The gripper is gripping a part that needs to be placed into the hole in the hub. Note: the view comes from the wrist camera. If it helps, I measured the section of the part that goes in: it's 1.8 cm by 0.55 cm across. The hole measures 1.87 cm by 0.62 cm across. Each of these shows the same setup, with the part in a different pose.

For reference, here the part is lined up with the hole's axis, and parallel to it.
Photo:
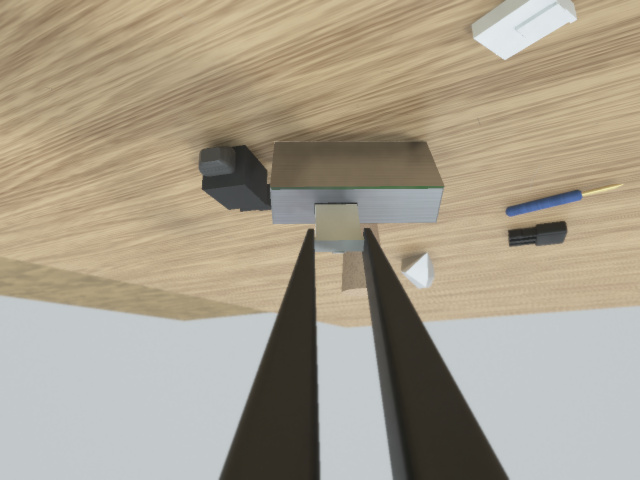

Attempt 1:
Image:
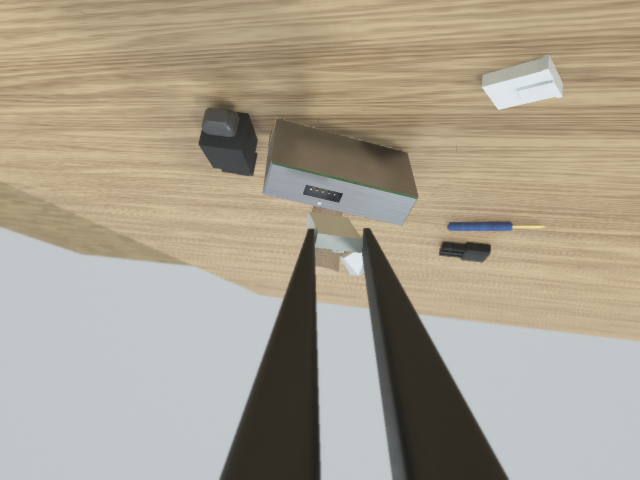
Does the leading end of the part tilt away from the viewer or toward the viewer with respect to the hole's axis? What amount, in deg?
Away, 18.7°
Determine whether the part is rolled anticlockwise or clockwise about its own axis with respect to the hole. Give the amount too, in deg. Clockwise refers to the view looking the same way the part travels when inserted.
Anticlockwise, 1.6°
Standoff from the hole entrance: 24.0 mm

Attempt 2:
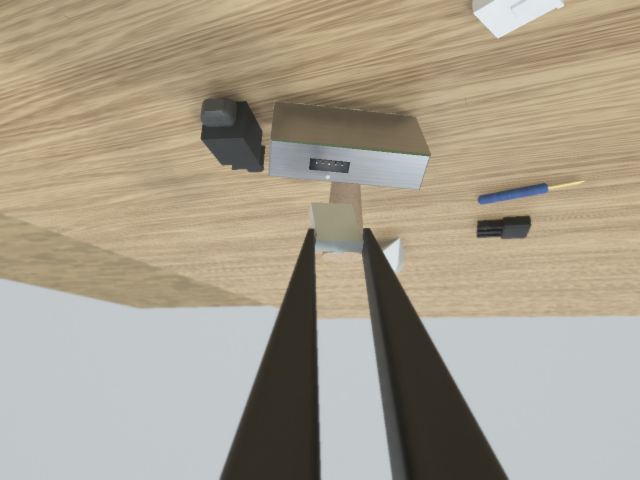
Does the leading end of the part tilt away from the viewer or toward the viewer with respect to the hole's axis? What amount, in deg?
Toward, 2.9°
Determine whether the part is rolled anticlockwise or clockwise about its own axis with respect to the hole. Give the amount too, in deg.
Clockwise, 1.6°
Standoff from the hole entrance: 24.3 mm

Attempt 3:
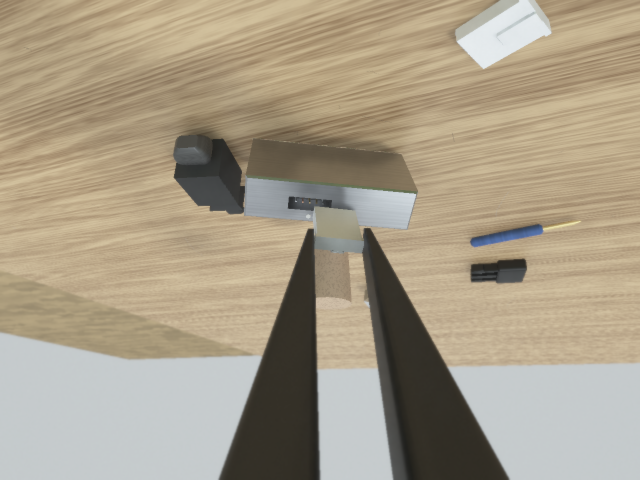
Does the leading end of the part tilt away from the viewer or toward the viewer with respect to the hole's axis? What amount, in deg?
Away, 0.6°
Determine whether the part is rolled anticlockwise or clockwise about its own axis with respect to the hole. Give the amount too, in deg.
Clockwise, 1.8°
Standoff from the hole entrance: 0.8 mm

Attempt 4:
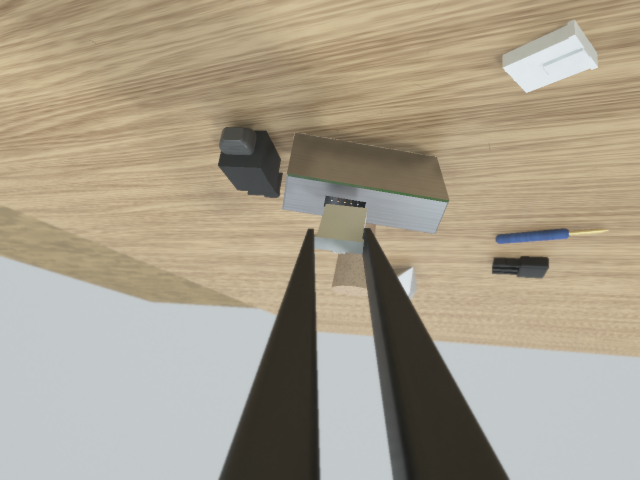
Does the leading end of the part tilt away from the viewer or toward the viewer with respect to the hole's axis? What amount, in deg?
Away, 1.6°
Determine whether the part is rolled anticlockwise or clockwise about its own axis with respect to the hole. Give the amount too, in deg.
Anticlockwise, 8.8°
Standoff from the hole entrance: 9.9 mm

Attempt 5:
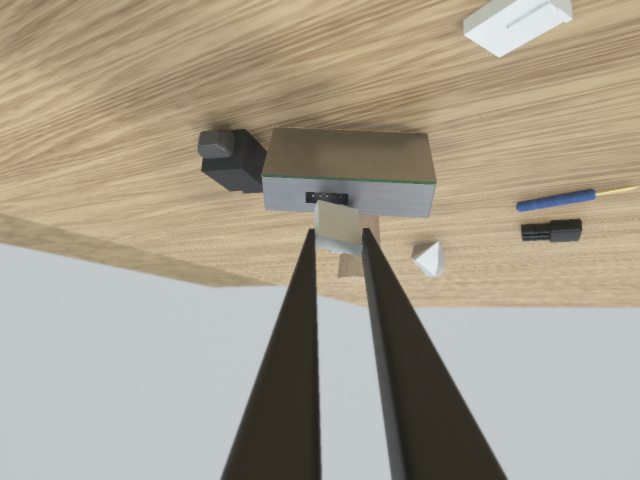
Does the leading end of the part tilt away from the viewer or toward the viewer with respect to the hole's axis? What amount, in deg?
Away, 3.3°
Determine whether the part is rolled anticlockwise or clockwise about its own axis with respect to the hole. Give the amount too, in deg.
Clockwise, 16.9°
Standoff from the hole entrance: 3.7 mm

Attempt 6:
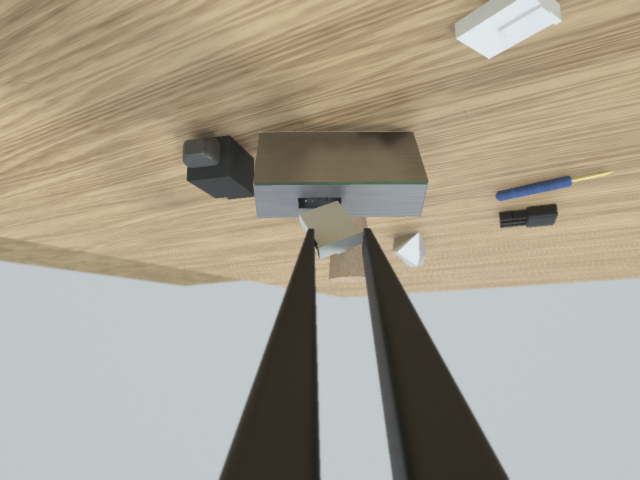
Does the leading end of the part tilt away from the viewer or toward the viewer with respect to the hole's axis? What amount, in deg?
Away, 4.9°
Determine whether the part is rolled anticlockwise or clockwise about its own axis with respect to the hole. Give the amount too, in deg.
Anticlockwise, 6.4°
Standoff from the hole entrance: 3.4 mm
